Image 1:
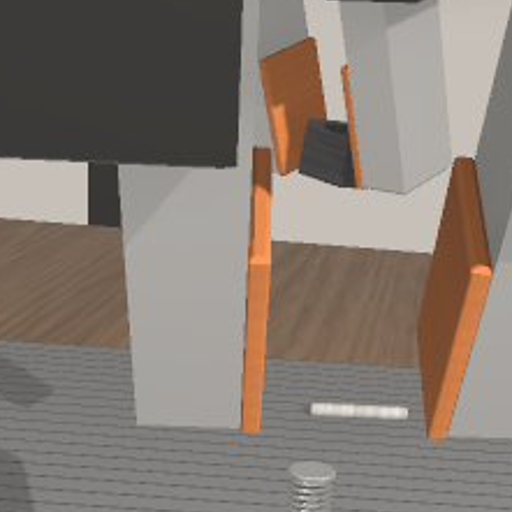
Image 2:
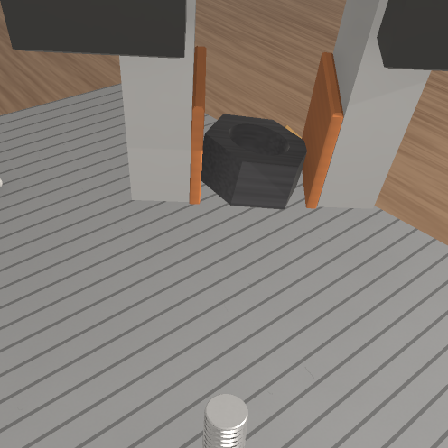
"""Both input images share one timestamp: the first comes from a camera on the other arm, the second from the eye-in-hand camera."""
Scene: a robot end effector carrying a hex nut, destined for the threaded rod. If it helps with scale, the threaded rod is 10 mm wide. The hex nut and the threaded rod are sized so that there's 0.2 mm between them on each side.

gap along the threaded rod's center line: 58.3 mm
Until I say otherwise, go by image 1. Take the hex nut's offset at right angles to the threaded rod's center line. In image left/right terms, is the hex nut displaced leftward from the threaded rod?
No
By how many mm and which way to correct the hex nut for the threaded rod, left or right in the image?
1.6 mm left
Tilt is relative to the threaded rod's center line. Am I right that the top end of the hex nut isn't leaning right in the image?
No
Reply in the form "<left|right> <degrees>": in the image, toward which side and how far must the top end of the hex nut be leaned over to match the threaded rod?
left 7
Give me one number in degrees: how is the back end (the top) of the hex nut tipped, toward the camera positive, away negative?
+6°
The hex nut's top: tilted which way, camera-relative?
Toward the camera.
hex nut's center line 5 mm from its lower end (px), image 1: (346, 150)
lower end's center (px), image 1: (341, 176)
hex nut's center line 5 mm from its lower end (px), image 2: (253, 157)
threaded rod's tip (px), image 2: (226, 410)
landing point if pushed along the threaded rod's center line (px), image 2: (226, 401)
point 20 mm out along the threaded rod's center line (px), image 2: (232, 347)
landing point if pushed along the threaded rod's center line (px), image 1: (320, 466)
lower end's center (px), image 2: (246, 181)
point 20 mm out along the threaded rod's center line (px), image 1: (318, 375)
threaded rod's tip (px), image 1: (312, 469)
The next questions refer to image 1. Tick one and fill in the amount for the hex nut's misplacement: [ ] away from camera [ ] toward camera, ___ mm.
Away from camera, 2.0 mm
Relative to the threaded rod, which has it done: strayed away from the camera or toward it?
away
